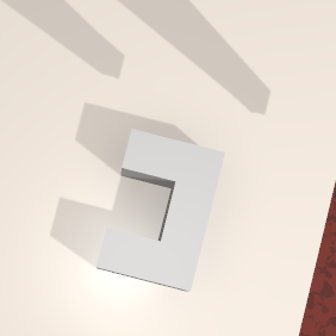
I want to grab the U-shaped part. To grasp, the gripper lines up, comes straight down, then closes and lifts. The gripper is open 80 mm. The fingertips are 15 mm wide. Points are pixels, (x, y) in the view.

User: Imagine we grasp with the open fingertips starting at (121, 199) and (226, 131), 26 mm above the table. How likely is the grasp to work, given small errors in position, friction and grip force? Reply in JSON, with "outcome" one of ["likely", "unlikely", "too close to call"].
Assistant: {"outcome": "likely"}
